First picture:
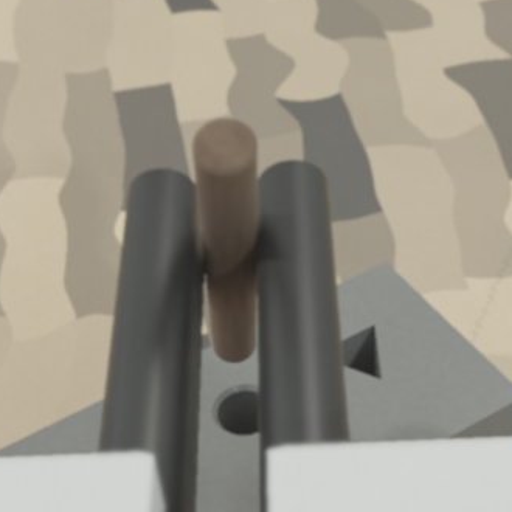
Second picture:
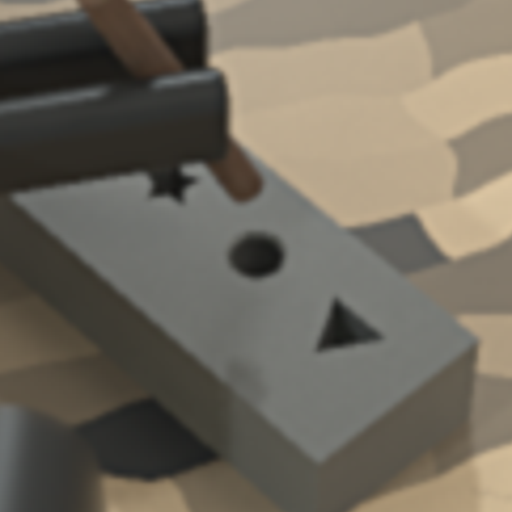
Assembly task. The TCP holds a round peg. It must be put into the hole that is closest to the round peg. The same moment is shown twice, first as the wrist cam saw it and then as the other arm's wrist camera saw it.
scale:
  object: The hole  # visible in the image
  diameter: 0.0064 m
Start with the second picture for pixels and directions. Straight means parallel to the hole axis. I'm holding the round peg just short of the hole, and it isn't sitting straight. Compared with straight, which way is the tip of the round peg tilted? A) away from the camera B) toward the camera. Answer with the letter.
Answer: A
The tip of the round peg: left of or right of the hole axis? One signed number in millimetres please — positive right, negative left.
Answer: -1
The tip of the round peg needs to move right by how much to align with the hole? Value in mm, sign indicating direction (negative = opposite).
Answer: 1
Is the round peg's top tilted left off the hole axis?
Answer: Yes
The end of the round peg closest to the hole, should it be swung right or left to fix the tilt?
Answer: It should be swung left.
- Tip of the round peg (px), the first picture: (234, 343)
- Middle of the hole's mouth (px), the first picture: (244, 409)
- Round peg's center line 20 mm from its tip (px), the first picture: (230, 269)
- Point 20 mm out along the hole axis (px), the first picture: (229, 283)
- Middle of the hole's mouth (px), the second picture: (256, 254)
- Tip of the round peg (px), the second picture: (246, 187)
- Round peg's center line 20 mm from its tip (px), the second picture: (178, 98)
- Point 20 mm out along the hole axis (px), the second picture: (257, 142)
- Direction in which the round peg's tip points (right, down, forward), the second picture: [0.37, 0.36, 0.86]
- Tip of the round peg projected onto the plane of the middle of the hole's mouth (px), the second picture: (245, 255)
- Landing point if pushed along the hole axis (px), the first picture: (243, 418)
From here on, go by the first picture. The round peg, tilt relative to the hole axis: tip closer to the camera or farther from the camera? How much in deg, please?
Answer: 24° farther
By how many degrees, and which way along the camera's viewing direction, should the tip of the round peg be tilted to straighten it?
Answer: 24° toward the camera
